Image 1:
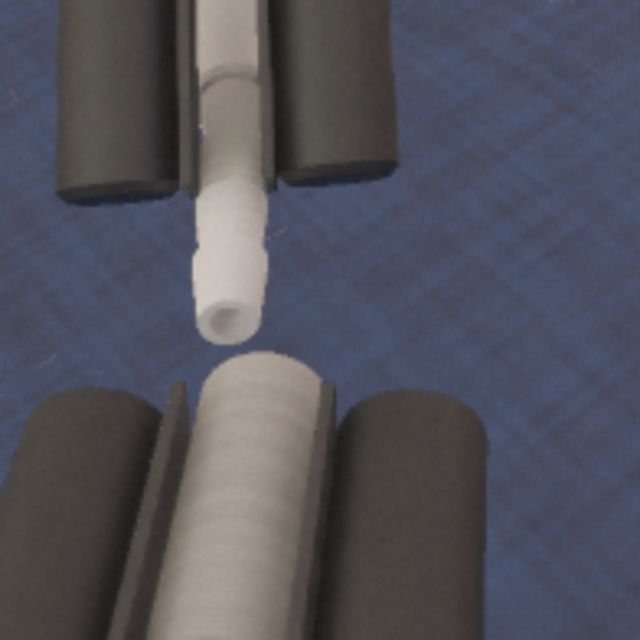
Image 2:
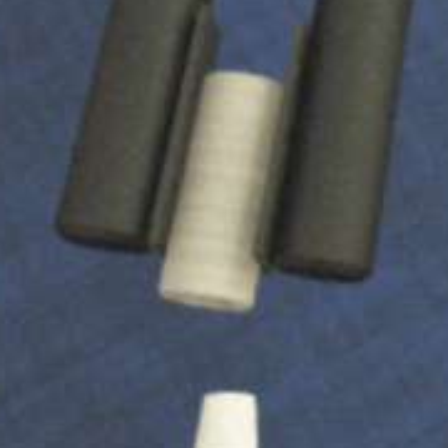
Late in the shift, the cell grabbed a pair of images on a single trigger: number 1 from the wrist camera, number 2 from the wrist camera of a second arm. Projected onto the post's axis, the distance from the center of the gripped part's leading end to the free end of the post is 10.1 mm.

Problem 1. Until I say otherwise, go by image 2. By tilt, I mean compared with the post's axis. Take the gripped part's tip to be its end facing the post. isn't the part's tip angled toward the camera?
no
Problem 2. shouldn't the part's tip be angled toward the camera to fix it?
yes
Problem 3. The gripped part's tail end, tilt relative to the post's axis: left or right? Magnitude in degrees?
right, 7.2 deg
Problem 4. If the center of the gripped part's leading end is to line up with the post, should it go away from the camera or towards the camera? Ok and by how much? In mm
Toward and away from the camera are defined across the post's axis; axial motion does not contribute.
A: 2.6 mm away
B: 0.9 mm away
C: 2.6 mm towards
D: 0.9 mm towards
B
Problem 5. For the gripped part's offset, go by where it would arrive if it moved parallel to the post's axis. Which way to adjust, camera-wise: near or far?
Far.
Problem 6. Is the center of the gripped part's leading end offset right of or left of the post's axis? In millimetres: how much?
left, 3.5 mm
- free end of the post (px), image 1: [228, 322]
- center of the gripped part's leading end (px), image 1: [266, 400]
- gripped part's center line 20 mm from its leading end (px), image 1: [227, 618]
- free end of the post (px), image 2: [229, 397]
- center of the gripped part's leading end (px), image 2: [204, 301]
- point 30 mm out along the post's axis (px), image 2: [246, 137]
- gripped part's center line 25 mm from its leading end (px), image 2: [246, 91]
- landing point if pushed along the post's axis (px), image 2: [197, 395]
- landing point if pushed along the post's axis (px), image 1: [265, 306]
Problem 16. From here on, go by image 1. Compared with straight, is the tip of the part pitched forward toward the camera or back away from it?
The tip is pitched back away from the camera.
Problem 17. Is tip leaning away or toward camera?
away
